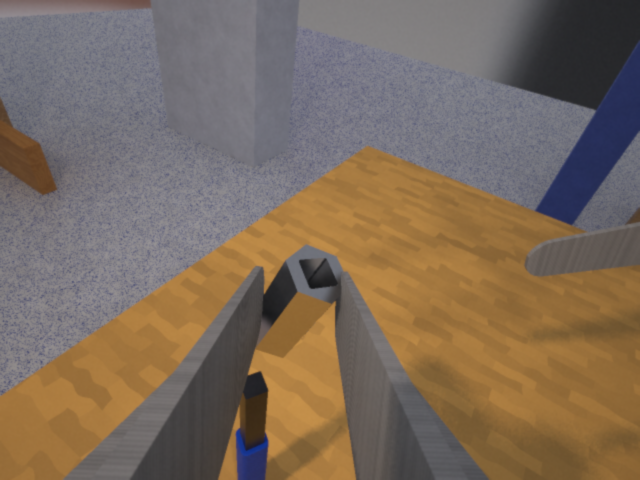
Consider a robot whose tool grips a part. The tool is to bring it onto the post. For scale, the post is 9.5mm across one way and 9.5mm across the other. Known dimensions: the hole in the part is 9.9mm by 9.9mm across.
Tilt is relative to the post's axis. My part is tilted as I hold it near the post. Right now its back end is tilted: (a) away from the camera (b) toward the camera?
b

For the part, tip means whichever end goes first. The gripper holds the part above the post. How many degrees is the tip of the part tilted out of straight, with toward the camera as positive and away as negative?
-9°

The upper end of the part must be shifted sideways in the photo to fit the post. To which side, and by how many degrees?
Left, 17°

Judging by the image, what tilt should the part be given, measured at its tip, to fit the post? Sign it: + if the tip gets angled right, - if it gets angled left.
17°

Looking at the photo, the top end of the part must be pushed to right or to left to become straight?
left

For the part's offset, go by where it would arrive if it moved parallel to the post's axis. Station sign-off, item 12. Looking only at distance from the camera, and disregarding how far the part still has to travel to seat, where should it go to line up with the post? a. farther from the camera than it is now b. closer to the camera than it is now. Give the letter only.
b

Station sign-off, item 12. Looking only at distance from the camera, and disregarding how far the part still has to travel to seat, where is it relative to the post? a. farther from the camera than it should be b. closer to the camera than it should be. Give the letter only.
a

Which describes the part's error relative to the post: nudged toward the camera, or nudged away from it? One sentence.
It's nudged away from the camera.

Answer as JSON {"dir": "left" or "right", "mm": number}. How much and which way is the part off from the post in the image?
{"dir": "right", "mm": 6.5}

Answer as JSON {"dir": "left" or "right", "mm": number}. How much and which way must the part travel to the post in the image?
{"dir": "left", "mm": 6.5}

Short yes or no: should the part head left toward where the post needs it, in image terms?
Yes
